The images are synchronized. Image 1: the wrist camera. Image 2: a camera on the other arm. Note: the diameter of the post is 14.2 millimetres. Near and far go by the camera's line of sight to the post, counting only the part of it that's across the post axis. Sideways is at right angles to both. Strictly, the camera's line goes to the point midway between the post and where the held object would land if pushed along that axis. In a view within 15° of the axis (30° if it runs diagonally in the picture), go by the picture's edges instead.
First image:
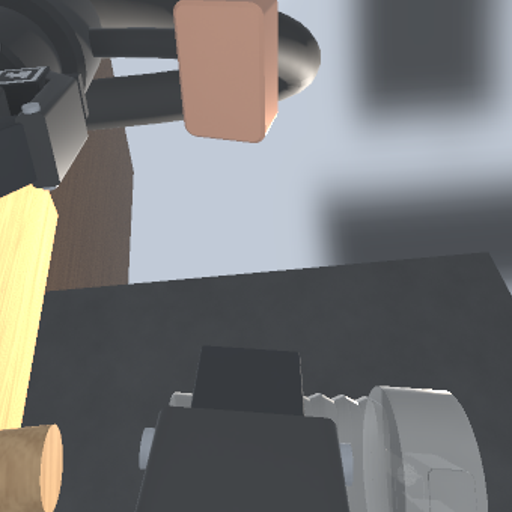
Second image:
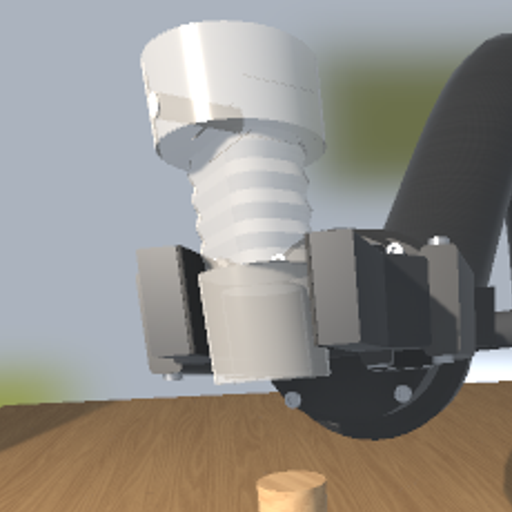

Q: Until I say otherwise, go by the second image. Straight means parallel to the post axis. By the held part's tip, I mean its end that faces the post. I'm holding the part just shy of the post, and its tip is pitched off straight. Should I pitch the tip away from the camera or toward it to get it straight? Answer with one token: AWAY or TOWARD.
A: AWAY
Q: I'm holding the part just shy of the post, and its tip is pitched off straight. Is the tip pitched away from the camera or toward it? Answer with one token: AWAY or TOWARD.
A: TOWARD
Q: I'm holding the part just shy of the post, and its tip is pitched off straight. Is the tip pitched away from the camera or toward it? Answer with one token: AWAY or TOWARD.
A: TOWARD
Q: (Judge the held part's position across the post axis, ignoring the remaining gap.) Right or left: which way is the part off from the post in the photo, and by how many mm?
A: Left, 1.9 mm
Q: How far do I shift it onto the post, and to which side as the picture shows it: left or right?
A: 1.9 mm to the right
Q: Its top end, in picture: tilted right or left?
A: left
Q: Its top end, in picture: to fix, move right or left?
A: right
